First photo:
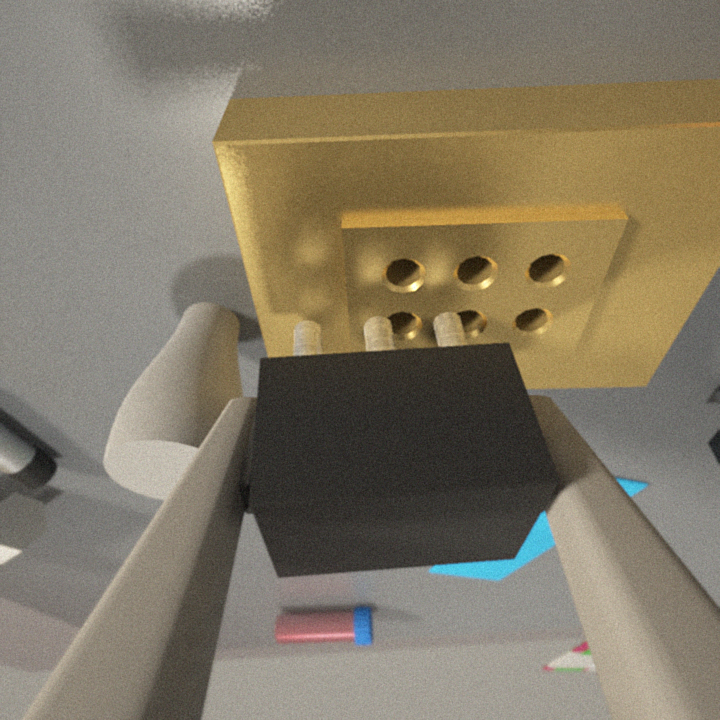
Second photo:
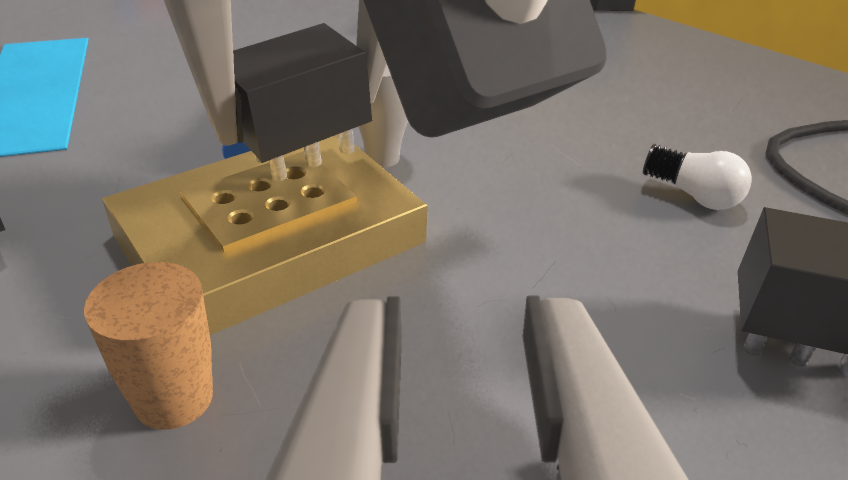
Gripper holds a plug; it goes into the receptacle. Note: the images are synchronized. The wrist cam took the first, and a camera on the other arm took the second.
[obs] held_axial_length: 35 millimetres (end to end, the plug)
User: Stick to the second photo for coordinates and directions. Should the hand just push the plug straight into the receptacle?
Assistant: Not yet. Tilt the plug's rear end 3.9 deg right, pivoting on its leading end. Shift the plug 12.5 mm left and 13.1 mm closer to the camera. Then push it straight in.
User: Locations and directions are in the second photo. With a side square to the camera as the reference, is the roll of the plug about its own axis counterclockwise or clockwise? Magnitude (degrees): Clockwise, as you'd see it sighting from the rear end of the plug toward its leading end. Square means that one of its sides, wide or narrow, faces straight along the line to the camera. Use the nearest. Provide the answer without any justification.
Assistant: 21.9 deg counterclockwise
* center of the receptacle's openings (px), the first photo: (471, 300)
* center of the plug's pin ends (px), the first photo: (377, 349)
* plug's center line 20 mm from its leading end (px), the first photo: (389, 444)
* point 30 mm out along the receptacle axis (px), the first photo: (502, 448)
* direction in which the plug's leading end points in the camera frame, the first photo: [-0.07, -0.74, 0.67]
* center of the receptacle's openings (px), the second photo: (268, 193)
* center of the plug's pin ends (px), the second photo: (305, 154)
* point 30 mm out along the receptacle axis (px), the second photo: (257, 106)
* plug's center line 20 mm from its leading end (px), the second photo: (296, 98)
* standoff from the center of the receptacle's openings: 4.9 mm
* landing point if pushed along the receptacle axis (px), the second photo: (306, 167)
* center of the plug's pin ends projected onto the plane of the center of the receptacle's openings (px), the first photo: (376, 330)
